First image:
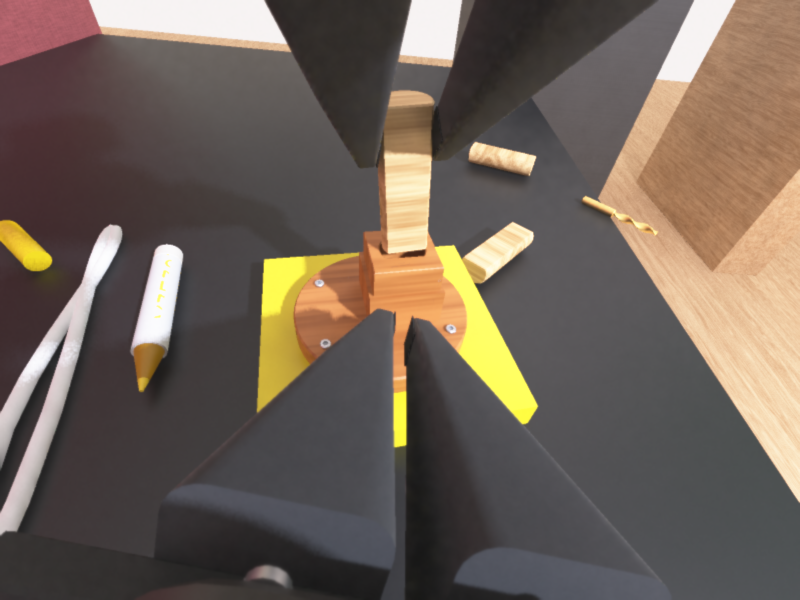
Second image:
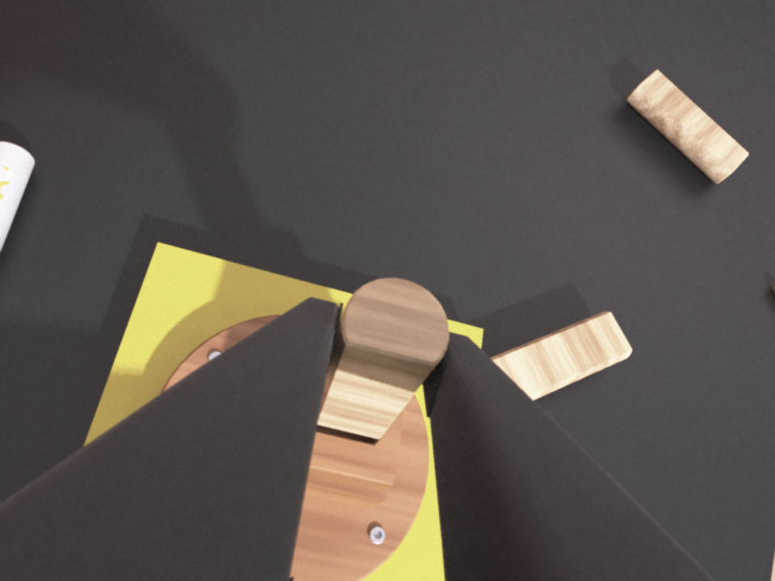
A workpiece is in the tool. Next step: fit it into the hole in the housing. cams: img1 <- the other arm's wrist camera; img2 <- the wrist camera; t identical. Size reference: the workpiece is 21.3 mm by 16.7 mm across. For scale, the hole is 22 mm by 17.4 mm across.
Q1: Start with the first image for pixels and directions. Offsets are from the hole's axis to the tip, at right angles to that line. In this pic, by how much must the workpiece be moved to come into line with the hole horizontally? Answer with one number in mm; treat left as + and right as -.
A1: +1 mm

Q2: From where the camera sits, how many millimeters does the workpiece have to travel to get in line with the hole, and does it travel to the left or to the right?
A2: 1 mm, to the left

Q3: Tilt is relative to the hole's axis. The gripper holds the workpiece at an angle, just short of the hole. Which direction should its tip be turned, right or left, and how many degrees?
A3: Left, 4.6 degrees

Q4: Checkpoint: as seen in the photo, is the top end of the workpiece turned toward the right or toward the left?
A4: left

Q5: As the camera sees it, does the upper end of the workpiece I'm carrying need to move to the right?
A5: Yes

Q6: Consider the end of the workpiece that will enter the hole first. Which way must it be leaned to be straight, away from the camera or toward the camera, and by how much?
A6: Toward the camera, 1.5°

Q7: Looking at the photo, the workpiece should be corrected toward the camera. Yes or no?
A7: Yes

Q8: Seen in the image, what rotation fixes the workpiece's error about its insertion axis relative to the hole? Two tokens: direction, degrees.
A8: anticlockwise 1.5
